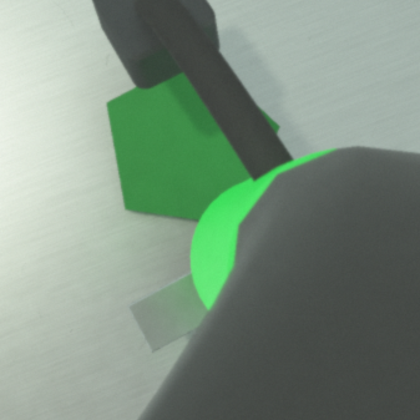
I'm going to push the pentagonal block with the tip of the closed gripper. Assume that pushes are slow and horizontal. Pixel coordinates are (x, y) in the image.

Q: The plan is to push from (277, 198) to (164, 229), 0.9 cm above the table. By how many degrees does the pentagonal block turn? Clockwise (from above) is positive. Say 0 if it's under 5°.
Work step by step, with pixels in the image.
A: In the image, it goes mostly left.
The center of mass is at (188, 144).
The push's line passes below the center of mass.
Pushing left, below the center of mass, turns it clockwise.
Answer: 38
